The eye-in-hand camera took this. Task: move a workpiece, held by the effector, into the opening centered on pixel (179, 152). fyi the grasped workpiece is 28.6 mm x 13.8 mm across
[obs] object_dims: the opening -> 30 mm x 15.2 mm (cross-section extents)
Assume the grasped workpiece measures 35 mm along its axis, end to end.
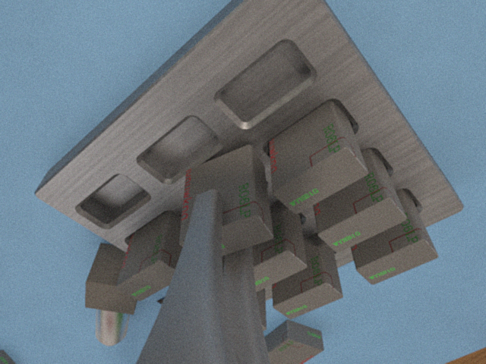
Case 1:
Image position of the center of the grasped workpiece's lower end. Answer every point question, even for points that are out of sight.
[225, 169]

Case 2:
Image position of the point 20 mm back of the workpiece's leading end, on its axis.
[225, 206]

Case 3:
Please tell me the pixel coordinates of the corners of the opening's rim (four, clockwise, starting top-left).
[138, 160], [192, 117], [221, 144], [167, 183]

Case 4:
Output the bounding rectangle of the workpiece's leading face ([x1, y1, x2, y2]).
[184, 143, 265, 192]

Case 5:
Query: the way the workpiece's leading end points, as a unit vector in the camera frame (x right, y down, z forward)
[-0.04, -0.68, 0.73]

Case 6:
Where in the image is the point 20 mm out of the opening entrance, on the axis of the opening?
[171, 186]

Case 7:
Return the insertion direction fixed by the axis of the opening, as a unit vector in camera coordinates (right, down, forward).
[0.01, -0.65, 0.76]

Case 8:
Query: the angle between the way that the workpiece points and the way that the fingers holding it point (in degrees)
5°

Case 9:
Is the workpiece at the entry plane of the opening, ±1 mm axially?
Yes

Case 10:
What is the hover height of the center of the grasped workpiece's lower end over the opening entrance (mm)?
1.0 mm

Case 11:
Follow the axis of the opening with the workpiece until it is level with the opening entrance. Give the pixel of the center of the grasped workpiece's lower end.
[225, 167]

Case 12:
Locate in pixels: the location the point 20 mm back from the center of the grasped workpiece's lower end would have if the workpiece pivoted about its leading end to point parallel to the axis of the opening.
[222, 204]

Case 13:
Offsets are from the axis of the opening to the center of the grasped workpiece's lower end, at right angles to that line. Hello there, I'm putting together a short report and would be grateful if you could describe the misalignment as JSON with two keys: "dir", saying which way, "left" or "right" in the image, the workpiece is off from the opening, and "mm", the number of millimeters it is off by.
{"dir": "right", "mm": 18.4}

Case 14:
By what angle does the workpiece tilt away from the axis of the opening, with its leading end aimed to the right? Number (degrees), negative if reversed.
-4

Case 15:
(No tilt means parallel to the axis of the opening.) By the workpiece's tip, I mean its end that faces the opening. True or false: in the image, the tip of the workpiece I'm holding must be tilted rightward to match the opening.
True

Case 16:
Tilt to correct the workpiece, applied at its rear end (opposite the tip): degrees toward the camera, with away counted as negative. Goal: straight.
2°

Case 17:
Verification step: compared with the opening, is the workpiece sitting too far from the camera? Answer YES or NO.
YES

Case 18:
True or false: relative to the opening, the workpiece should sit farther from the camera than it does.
False

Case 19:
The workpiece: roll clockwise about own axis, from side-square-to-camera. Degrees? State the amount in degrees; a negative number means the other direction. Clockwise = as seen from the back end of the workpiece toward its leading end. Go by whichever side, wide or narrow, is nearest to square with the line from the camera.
-28

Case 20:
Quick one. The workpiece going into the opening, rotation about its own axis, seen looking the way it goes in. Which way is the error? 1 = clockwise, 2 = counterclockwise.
1

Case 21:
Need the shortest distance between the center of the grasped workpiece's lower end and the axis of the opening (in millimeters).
18.8 mm
